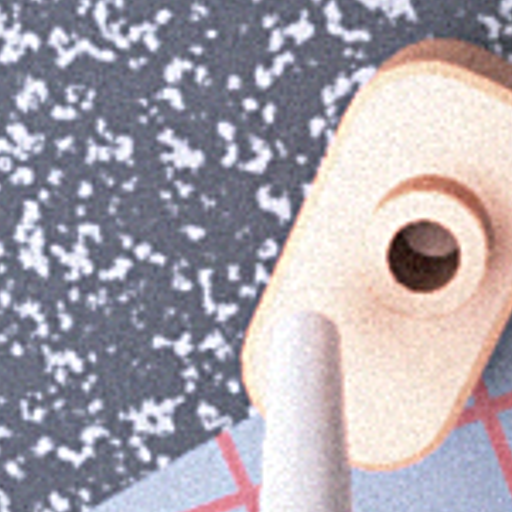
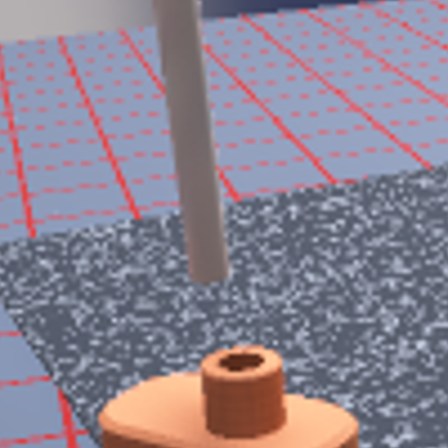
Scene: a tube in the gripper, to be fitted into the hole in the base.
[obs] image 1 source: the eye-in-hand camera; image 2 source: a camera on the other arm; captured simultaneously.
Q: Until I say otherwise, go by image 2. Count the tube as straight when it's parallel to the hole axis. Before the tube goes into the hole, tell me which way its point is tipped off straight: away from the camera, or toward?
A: Away

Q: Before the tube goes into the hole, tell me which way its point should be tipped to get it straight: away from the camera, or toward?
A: Toward

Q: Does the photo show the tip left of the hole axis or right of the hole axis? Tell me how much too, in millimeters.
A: Left, 4.5 mm

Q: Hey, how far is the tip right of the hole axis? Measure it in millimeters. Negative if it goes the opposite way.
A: -4.5

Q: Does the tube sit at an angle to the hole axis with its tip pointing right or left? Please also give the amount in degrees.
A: Right, 2°

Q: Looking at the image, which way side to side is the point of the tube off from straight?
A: Right

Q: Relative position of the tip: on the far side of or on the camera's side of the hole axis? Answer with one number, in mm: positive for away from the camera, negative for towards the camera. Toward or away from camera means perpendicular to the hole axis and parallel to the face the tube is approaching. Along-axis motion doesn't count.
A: 14.1

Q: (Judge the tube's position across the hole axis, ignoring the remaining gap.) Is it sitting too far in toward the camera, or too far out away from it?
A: Too far out away from it
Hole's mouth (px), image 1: [423, 256]
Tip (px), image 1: [307, 343]
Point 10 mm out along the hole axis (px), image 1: [417, 273]
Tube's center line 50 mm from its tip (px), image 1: [307, 473]
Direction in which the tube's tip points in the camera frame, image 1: [0.00, -0.36, 0.93]
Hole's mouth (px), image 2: [241, 361]
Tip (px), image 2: [210, 274]
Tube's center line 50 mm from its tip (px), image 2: [177, 20]
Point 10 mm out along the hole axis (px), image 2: [236, 312]
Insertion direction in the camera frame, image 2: [0.08, 0.91, 0.42]
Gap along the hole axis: 13.2 mm
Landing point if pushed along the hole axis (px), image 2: [215, 337]
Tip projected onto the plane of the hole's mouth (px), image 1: [320, 317]
